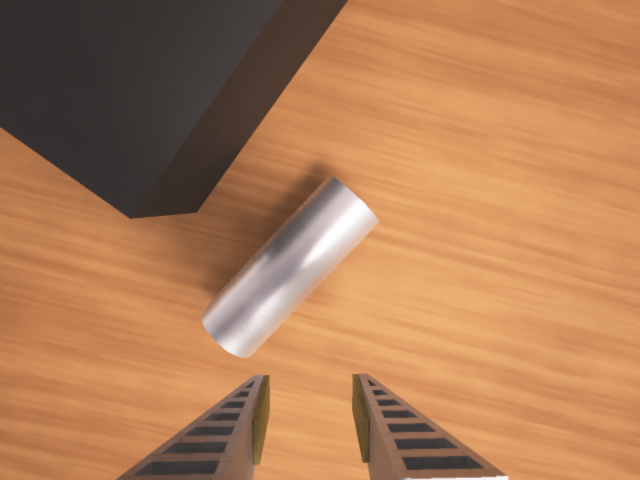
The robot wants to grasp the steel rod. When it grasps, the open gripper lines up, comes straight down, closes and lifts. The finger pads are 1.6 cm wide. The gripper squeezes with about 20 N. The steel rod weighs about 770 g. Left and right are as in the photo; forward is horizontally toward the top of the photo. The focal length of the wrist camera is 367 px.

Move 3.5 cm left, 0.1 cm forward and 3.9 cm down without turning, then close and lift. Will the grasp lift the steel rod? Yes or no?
No
